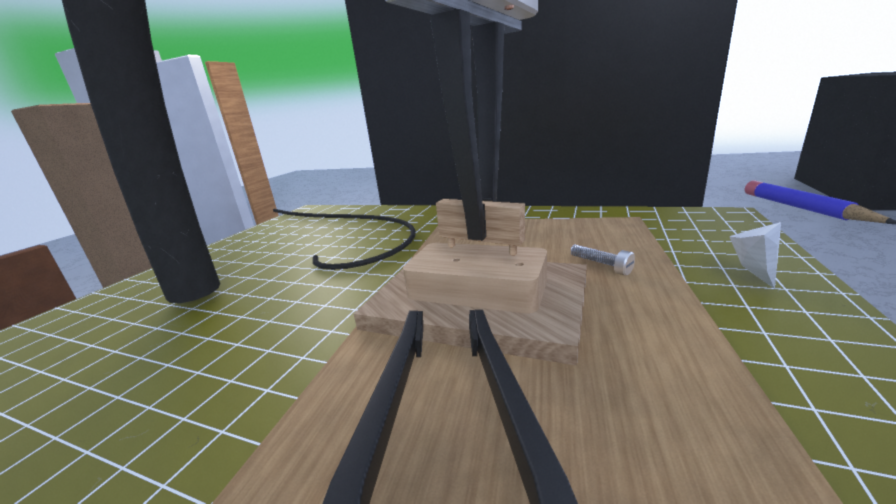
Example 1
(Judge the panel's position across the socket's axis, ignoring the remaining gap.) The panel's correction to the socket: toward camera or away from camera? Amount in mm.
Away from camera, 5 mm.
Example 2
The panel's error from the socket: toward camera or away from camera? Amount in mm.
Toward camera, 5 mm.
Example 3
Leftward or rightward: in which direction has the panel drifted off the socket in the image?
Leftward
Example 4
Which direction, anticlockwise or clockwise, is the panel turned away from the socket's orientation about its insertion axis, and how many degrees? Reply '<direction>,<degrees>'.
clockwise,8
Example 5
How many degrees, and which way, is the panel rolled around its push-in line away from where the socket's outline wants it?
8° clockwise.
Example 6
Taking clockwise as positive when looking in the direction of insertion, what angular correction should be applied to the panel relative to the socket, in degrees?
-8°
